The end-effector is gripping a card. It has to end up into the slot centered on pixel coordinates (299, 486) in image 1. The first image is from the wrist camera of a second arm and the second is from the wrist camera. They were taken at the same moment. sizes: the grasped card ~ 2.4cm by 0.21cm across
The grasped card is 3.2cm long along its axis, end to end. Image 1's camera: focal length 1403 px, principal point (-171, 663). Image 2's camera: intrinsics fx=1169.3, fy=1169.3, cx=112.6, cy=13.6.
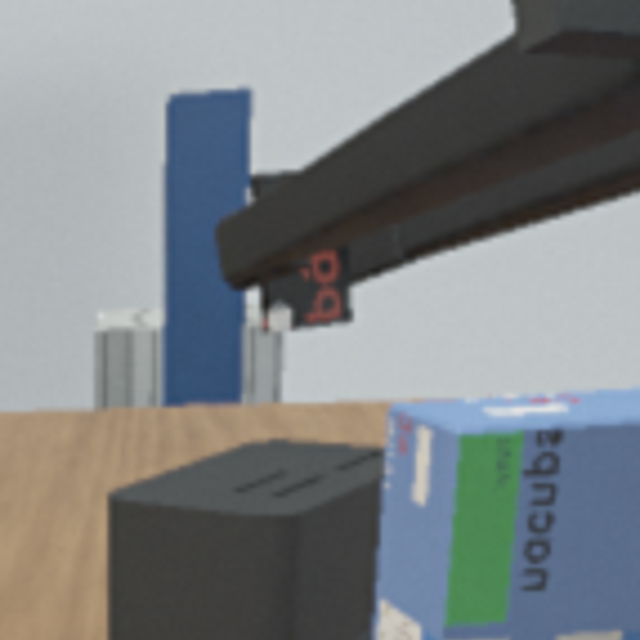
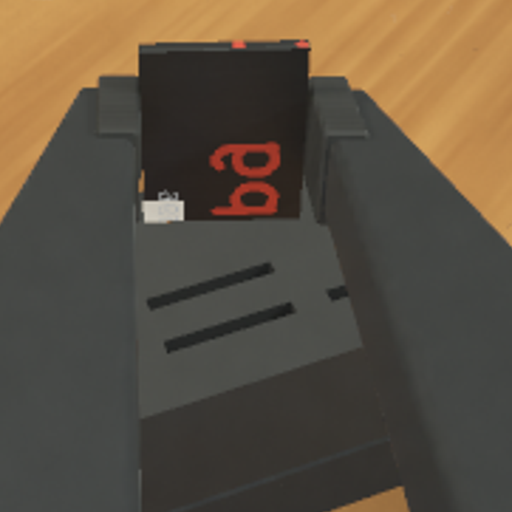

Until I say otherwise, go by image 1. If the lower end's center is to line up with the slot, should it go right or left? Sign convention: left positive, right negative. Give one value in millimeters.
+0.4
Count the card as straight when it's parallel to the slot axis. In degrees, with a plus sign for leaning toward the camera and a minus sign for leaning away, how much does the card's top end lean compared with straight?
-7°
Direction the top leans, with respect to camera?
Away from the camera.
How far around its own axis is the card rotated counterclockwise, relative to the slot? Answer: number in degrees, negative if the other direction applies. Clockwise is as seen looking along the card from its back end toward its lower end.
-19
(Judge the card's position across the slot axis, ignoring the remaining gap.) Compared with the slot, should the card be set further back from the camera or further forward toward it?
Further back
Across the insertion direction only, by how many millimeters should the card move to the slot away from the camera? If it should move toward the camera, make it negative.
+3.5 mm
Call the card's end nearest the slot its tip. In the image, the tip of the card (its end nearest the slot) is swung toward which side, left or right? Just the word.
right
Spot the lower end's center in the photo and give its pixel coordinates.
(308, 328)
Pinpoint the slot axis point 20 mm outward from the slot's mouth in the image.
(303, 394)
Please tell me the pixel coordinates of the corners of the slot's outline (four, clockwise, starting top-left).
(268, 496), (318, 475), (328, 476), (279, 497)
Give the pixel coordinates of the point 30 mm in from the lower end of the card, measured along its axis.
(297, 180)
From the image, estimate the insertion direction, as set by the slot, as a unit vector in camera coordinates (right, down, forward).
[0.06, 0.95, 0.32]
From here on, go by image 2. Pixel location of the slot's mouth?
(230, 327)
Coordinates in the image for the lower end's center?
(221, 216)
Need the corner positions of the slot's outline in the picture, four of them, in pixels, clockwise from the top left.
(162, 341), (291, 301), (296, 312), (167, 353)
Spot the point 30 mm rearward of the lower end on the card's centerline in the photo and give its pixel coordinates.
(223, 56)
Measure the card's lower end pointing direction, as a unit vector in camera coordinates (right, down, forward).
[0.04, 0.85, 0.53]
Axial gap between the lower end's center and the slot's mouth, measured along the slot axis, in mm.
34.3 mm
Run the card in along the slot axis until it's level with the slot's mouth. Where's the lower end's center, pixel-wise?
(218, 340)
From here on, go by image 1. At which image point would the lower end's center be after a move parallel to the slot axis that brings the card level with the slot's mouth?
(301, 489)
